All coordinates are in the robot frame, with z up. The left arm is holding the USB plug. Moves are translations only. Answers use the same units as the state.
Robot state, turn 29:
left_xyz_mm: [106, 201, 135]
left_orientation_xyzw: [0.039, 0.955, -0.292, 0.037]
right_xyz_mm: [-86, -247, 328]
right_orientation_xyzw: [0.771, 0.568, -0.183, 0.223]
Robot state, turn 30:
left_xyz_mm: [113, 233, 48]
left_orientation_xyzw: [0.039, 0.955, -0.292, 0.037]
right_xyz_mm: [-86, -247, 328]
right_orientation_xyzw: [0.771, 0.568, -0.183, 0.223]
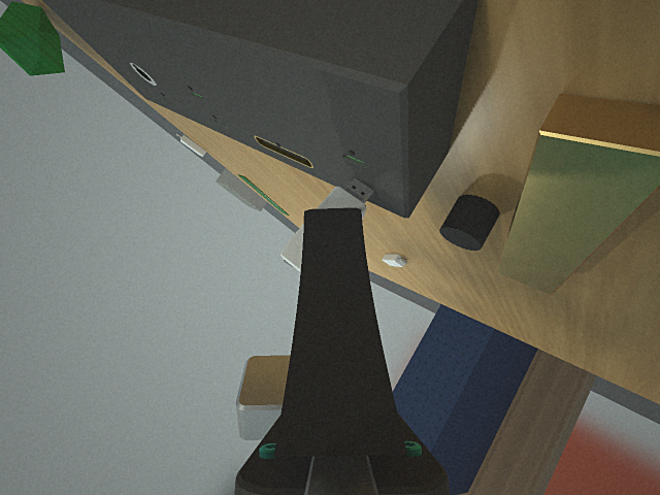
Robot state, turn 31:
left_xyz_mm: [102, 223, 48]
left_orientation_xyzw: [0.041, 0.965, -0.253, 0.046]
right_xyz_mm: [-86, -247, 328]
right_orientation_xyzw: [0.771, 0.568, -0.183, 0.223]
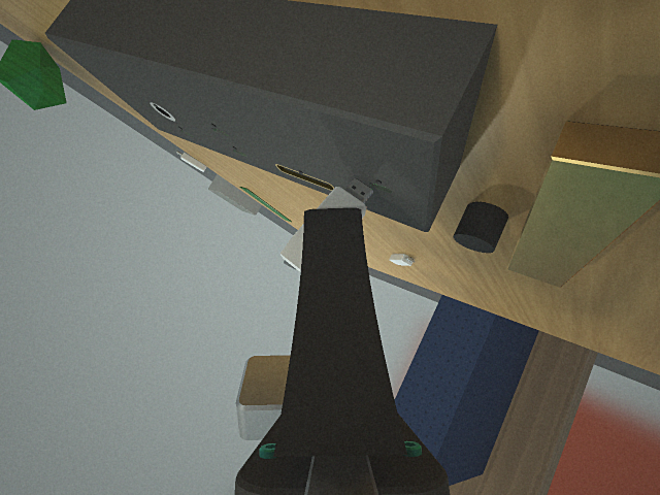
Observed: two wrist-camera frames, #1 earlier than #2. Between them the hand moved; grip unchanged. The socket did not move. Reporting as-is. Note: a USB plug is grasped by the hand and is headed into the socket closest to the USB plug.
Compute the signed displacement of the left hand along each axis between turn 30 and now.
[-11, -10, 0]

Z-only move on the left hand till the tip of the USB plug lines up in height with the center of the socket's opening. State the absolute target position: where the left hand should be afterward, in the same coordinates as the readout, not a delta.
[102, 223, 47]
